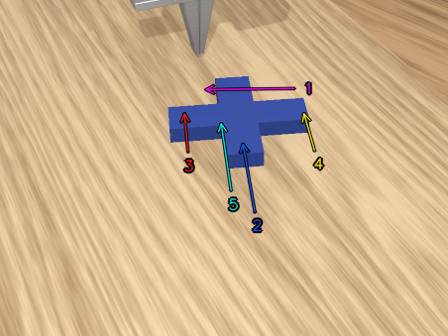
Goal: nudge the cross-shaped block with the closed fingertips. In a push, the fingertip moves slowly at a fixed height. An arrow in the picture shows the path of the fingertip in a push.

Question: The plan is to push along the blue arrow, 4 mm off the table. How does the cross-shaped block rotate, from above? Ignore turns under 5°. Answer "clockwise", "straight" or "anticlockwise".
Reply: straight
